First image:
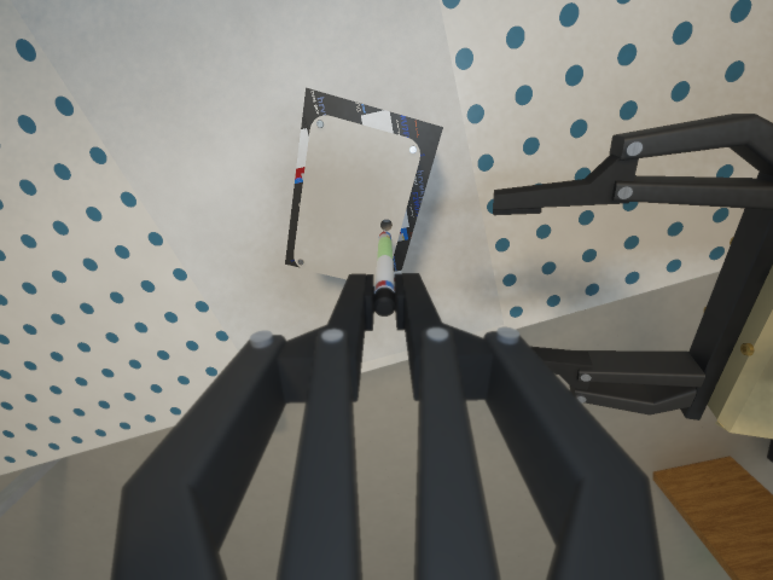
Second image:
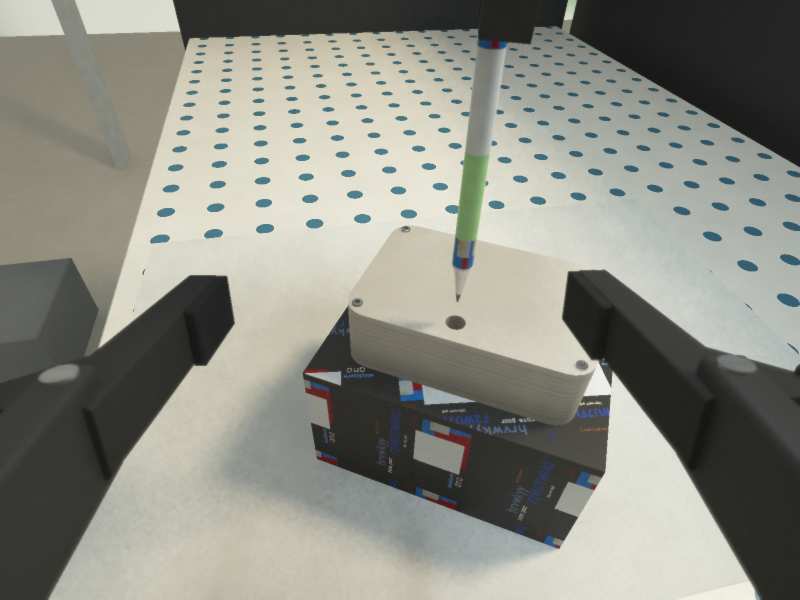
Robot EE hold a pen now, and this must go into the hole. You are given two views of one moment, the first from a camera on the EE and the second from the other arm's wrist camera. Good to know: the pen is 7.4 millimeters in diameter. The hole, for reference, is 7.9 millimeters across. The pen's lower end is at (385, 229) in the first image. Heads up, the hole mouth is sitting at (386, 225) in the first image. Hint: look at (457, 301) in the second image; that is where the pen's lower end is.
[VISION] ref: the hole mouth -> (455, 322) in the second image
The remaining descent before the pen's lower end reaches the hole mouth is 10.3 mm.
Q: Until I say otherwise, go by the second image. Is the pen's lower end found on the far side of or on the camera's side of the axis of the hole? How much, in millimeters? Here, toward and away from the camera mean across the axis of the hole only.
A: 0.7 mm to the far side
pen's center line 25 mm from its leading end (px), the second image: (464, 247)
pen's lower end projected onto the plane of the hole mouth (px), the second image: (454, 321)
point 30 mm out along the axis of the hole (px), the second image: (464, 260)
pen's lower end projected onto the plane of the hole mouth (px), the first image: (385, 225)
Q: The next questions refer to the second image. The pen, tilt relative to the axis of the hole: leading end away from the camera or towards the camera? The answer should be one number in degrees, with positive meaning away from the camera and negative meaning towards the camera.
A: 0
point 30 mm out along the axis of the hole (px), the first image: (386, 237)
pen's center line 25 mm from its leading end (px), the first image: (385, 240)
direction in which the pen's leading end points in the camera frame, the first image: [0.00, -0.43, 0.90]
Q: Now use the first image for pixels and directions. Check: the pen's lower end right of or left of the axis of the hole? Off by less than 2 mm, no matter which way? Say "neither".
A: neither
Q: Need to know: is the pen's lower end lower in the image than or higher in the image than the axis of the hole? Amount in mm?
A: 0.4 mm lower
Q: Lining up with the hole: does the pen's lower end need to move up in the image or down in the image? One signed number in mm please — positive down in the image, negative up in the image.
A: -0.4
